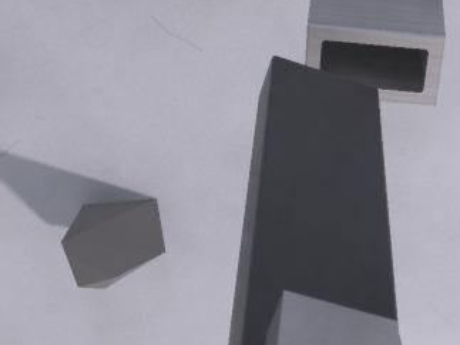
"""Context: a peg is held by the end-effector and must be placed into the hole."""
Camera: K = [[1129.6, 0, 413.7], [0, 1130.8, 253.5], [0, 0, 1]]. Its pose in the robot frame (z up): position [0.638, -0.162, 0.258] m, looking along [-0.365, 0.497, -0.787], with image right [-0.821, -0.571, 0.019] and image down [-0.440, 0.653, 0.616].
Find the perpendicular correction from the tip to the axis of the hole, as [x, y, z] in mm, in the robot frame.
[-9.2, -4.2, 0.0]
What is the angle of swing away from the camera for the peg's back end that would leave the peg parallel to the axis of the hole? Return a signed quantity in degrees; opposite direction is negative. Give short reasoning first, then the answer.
If it were straight, the peg would be seen about 30° from end-on
It's seen about 25° from end-on
Its back end leans 30 - 25 = 5° nearer to the camera, so its tip points further from the camera
Final answer: +5
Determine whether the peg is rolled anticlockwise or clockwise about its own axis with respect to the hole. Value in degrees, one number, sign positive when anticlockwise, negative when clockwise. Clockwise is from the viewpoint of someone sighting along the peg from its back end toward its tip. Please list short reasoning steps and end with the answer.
Across its tip, its midline runs from (265, 77) to (371, 111)
Matched to the hole, that would run from (262, 90) to (374, 98)
So it's rolled about 15° clockwise
Final answer: -15
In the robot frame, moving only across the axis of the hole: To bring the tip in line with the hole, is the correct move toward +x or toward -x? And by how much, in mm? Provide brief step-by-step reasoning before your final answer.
Move to the right ≈ 10.1 mm, along [-0.87, -0.50, 0.00]
Move further from the camera ≈ 1.0 mm, along [-0.50, 0.87, 0.00]
x: 10.1 × -0.87 + 1.0 × -0.5 = -9.3 mm
Final answer: -x, 9.3 mm
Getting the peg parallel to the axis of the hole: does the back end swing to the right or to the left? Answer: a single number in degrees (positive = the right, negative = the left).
-2
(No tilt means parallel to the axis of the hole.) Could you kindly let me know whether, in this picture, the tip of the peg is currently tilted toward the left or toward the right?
The tip is tilted toward the left.
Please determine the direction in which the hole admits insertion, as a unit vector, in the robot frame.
[0.00, 0.00, -1.00]
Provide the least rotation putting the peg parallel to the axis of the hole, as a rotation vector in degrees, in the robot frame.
[-6, -1, 0]
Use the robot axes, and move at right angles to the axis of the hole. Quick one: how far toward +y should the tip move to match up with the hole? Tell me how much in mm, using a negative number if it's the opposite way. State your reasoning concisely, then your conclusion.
Move to the right ≈ 10.1 mm, along [-0.87, -0.50, 0.00]
Move further from the camera ≈ 1.0 mm, along [-0.50, 0.87, 0.00]
y: 10.1 × -0.5 + 1.0 × 0.87 = -4.2 mm
Final answer: -4.2
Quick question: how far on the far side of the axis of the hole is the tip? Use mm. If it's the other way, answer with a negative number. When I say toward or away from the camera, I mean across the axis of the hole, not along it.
-1.0
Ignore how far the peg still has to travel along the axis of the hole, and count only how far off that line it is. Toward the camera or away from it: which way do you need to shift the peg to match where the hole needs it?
Away
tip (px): (318, 94)
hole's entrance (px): (373, 66)
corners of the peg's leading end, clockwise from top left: (272, 54), (379, 89), (362, 132), (257, 99)
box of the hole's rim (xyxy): [318, 39, 429, 93]
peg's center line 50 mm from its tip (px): (315, 237)
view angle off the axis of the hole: 29 deg
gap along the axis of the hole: 13.6 mm
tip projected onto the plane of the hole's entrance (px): (322, 58)
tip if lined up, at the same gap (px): (372, 102)
